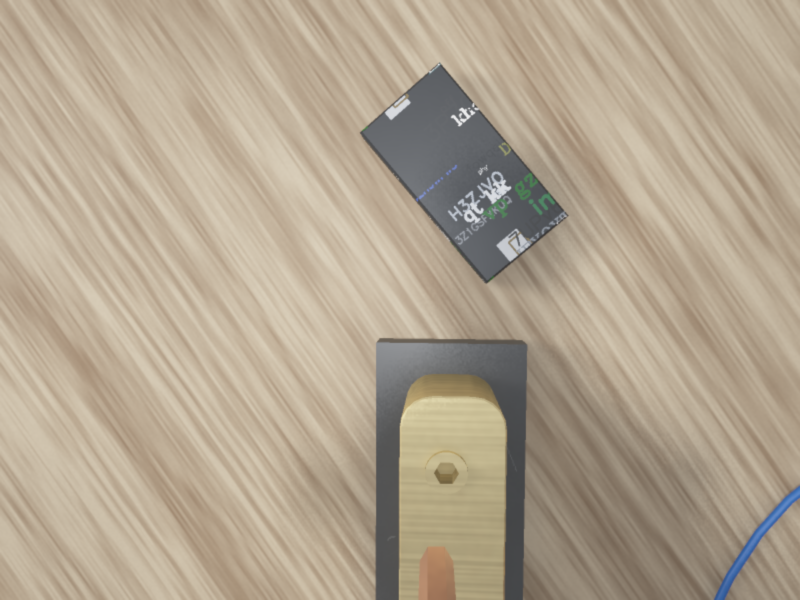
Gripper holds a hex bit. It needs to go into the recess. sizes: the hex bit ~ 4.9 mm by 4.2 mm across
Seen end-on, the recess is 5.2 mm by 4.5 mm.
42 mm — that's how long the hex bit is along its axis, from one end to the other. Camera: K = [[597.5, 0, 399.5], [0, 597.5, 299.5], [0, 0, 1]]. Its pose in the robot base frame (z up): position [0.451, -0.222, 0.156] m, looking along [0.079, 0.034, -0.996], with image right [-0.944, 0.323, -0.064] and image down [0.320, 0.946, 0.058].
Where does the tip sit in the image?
[436, 559]
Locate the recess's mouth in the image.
[446, 473]
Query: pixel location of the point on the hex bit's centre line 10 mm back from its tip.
[437, 596]
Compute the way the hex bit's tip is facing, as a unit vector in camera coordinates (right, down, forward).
[0.05, -0.04, 1.00]
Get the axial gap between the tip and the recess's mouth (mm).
35
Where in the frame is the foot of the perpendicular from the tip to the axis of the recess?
[449, 554]
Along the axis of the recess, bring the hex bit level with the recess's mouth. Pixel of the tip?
[436, 477]
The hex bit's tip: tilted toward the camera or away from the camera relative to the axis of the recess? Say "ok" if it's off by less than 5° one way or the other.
ok
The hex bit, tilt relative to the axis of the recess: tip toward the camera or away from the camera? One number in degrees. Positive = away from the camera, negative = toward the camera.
1
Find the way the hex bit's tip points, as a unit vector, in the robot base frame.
[0.02, 0.01, -1.00]
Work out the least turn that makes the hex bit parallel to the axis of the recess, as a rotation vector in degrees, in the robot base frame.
[-1, 1, 0]
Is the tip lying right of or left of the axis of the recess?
Left
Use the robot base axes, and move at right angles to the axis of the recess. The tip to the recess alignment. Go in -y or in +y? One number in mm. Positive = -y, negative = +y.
0
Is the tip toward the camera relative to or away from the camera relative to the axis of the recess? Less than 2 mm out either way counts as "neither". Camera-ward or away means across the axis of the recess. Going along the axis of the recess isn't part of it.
neither
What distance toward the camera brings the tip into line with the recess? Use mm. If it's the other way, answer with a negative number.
1
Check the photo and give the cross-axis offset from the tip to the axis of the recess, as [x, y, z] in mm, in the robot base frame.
[-2.1, -0.1, 0.0]
